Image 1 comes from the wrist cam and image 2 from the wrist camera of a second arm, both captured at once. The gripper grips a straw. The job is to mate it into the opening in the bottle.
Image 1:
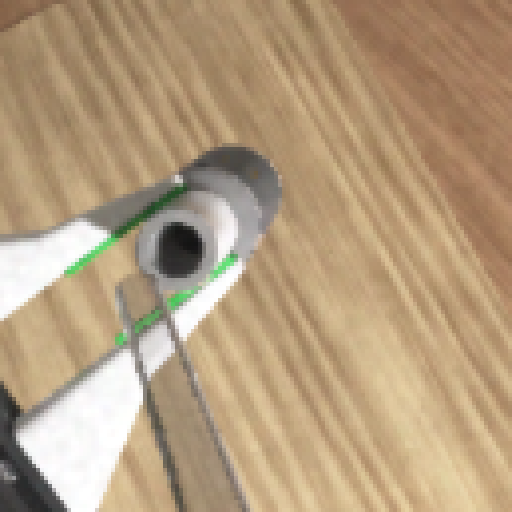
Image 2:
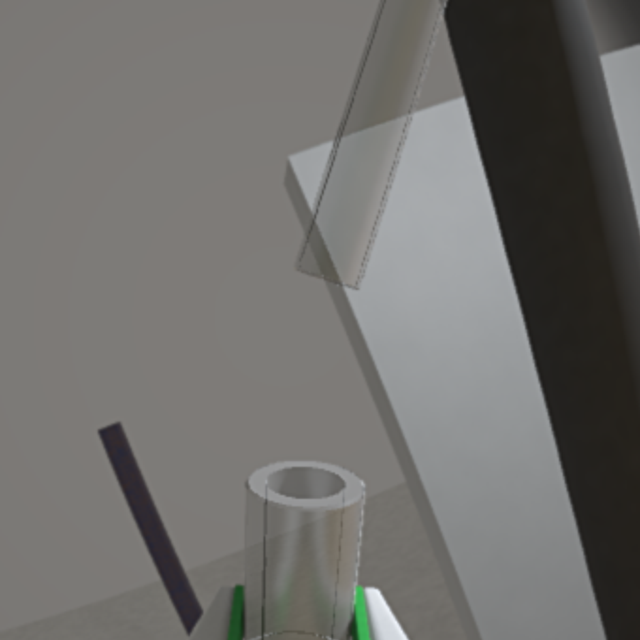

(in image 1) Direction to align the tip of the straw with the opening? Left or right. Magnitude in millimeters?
right, 2.4 mm
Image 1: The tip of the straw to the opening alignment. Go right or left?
right
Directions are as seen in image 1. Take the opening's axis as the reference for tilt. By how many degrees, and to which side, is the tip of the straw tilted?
16° to the left
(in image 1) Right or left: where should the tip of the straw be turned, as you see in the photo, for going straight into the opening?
right
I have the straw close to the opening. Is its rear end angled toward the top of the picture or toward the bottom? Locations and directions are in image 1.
Bottom
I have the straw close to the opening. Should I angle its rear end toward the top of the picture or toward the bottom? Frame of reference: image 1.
Top
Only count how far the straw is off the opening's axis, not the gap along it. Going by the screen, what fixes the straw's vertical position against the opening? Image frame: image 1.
Bring it higher
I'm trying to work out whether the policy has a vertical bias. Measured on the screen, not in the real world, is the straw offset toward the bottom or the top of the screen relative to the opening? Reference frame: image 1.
Bottom
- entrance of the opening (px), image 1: (176, 250)
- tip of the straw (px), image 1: (138, 294)
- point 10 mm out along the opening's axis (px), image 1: (168, 259)
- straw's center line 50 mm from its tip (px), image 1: (177, 407)
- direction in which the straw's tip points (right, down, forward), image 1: [-0.24, -0.37, 0.90]
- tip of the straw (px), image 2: (326, 279)
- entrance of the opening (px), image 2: (305, 482)
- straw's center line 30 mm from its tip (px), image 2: (396, 55)
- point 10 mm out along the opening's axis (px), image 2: (308, 412)
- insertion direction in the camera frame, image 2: [-0.04, 0.99, 0.17]
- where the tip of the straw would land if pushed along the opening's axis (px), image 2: (315, 494)
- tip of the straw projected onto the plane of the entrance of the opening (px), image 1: (164, 267)
